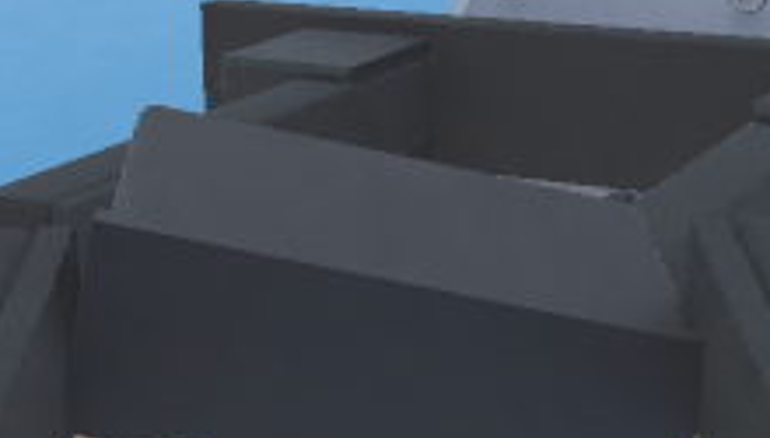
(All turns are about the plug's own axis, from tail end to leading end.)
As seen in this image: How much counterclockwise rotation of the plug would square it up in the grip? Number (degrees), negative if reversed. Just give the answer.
+13.9
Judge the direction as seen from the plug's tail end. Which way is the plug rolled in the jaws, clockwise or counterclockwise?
clockwise
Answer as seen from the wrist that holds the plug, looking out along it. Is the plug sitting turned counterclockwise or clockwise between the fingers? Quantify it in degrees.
clockwise, 13.9°
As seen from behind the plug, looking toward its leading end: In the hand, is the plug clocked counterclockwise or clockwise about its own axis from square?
clockwise
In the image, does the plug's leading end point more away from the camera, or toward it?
away
